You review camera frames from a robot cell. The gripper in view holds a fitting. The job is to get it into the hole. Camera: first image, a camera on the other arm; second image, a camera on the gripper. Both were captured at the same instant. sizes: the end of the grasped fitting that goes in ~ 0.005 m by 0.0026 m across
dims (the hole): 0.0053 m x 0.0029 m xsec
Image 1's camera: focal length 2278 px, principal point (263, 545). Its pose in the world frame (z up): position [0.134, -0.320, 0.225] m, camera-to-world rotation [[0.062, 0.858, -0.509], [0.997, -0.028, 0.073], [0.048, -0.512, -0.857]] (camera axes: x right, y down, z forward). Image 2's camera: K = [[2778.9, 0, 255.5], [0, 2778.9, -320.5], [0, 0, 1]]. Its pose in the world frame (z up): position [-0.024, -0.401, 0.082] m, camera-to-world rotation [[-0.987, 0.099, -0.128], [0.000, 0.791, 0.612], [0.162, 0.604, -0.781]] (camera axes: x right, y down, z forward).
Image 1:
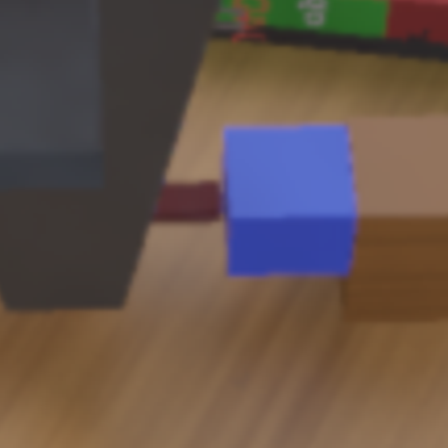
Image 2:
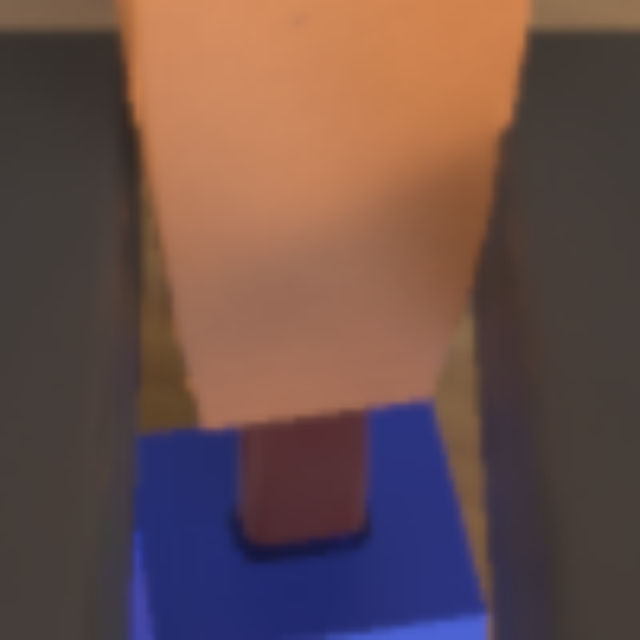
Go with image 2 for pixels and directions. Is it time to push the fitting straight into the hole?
Yes. It's lined up and straight, so slide it straight in.
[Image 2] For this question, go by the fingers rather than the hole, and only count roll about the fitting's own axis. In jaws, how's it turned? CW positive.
-9°
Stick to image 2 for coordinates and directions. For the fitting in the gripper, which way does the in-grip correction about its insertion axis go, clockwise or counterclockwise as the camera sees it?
clockwise
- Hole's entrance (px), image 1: (225, 202)
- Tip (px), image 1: (220, 201)
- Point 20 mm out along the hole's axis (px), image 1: (55, 205)
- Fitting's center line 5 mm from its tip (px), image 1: (178, 202)
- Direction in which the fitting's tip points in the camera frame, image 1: [1.00, -0.03, 0.07]
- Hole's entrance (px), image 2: (299, 523)
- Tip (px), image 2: (302, 514)
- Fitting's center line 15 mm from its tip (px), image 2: (305, 271)
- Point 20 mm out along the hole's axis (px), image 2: (304, 192)
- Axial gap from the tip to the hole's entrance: 0.6 mm
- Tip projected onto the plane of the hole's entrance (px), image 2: (302, 522)
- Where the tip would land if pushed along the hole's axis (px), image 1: (225, 201)
